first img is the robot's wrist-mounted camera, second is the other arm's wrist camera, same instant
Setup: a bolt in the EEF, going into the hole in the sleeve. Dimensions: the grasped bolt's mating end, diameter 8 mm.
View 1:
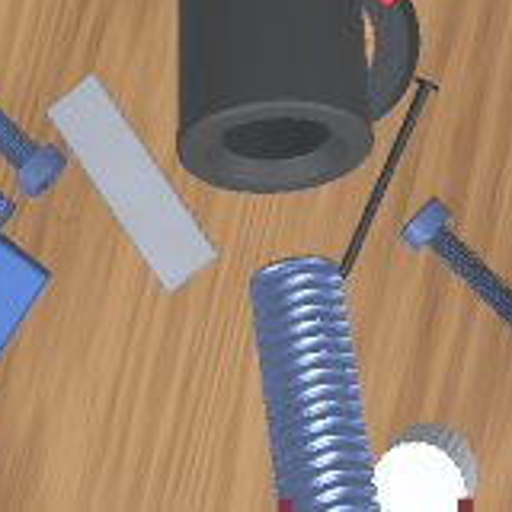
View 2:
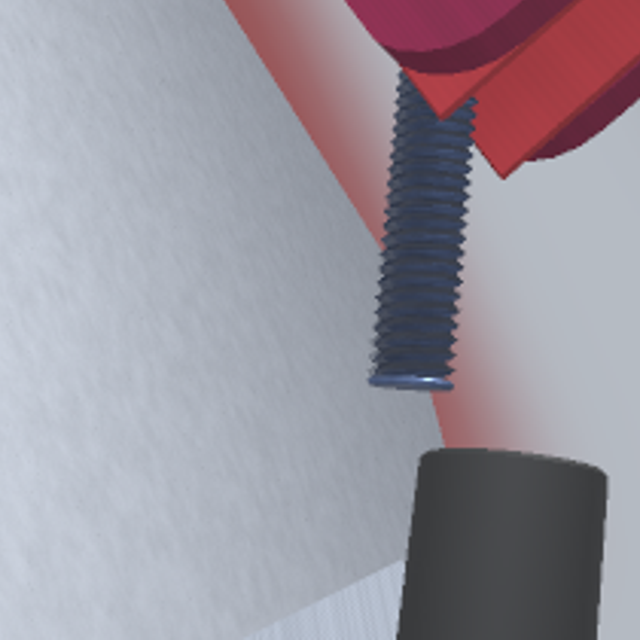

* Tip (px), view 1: (294, 274)
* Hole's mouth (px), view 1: (276, 152)
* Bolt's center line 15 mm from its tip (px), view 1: (322, 460)
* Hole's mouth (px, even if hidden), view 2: (514, 463)
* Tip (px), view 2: (410, 387)
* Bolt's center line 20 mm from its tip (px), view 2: (431, 161)
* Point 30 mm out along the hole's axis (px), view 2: (548, 121)
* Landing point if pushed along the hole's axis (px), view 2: (400, 458)
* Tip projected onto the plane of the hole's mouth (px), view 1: (291, 207)

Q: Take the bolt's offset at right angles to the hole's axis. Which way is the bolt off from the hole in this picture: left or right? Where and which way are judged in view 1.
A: right

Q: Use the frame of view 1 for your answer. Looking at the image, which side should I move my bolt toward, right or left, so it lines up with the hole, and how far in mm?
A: Left, 1.0 mm

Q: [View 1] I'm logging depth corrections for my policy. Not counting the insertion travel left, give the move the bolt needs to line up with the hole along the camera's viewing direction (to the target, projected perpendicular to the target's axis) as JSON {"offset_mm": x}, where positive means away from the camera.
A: {"offset_mm": -10.6}

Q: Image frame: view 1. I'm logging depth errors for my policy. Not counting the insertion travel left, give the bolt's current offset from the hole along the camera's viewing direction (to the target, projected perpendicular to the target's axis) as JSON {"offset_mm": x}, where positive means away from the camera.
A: {"offset_mm": 10.6}

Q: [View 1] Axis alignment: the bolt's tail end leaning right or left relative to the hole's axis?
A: Right

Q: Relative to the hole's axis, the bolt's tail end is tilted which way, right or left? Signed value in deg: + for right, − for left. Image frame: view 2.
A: -2

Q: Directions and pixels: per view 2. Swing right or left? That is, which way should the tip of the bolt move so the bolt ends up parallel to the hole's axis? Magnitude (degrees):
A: Left, 2°
